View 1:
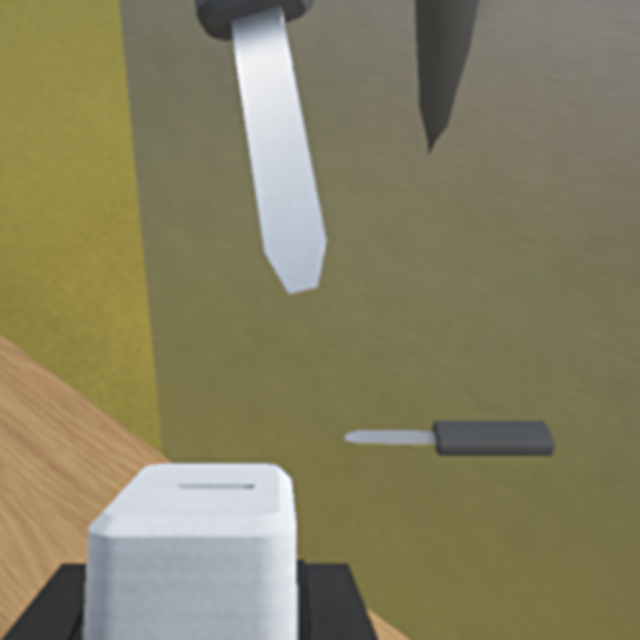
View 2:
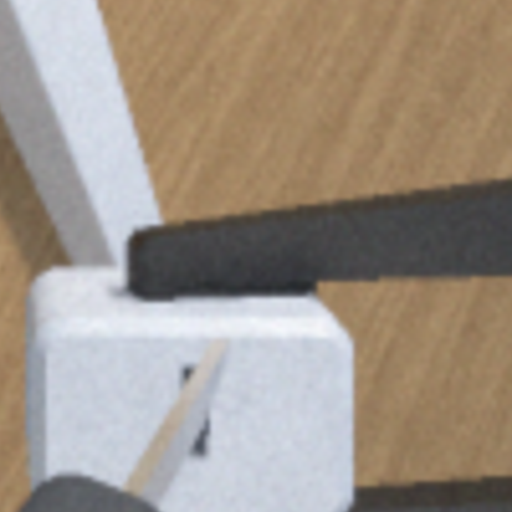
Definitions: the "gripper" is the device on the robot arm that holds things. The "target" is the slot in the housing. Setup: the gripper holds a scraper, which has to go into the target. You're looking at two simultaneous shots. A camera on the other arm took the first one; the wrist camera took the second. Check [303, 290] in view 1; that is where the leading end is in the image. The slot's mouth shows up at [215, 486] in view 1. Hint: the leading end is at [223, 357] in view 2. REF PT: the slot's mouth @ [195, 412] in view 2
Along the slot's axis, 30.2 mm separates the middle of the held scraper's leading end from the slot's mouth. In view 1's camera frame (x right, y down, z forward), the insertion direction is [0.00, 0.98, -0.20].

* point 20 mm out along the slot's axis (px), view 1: [217, 354]
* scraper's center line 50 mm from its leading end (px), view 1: [262, 53]
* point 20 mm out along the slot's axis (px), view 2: [212, 453]
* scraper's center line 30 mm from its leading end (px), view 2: [162, 460]
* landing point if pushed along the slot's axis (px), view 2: [196, 306]
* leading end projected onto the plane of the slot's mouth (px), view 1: [304, 486]
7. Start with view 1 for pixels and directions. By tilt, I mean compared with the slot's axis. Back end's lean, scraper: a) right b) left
b
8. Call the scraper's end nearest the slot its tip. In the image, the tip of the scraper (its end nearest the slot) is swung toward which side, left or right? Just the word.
right
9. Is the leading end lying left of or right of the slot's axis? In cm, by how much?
right, 1.39 cm
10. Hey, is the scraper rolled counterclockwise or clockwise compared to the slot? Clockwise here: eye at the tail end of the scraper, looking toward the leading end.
clockwise
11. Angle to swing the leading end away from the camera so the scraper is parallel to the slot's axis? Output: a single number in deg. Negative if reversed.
+19
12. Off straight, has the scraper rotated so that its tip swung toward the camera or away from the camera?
Toward the camera
